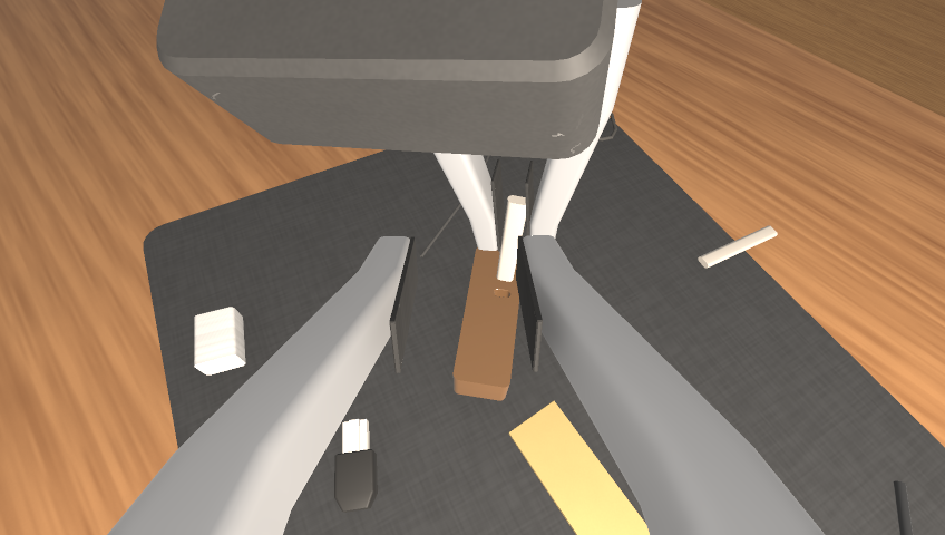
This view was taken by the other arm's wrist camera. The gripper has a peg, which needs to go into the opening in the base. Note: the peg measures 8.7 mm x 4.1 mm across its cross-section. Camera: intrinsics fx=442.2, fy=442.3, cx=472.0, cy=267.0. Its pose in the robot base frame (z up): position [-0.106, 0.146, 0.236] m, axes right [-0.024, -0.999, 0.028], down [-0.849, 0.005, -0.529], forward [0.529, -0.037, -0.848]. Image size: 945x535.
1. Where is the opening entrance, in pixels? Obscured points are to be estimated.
[502, 293]
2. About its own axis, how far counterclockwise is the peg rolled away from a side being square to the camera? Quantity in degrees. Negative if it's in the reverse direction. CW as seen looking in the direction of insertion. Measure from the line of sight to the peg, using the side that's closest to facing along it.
-2
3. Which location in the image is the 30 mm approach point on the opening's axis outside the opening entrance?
[507, 263]
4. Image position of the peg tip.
[504, 277]
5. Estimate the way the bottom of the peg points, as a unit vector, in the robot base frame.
[0.00, 0.00, -1.00]
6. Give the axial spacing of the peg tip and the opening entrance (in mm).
16.7 mm
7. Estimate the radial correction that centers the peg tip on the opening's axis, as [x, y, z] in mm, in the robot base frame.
[-0.1, 0.0, 0.0]
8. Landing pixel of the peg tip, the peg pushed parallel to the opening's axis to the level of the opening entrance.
[502, 293]
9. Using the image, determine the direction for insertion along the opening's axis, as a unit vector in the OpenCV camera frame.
[-0.03, 0.53, 0.85]
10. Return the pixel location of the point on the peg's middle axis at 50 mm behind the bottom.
[515, 216]
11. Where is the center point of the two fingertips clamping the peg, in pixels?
[515, 241]
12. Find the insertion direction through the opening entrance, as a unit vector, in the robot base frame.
[0.00, 0.00, -1.00]
